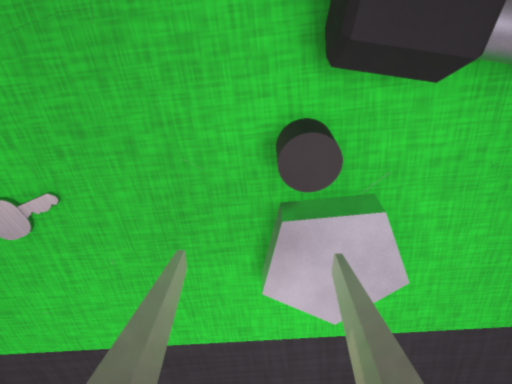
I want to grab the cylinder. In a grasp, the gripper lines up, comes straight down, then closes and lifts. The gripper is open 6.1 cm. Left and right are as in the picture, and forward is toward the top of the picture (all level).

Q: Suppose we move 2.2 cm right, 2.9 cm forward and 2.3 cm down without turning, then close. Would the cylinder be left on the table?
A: Yes.

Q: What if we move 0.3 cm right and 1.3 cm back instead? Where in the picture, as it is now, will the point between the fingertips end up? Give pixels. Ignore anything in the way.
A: (266, 283)

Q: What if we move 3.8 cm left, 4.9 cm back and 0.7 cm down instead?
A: (184, 324)
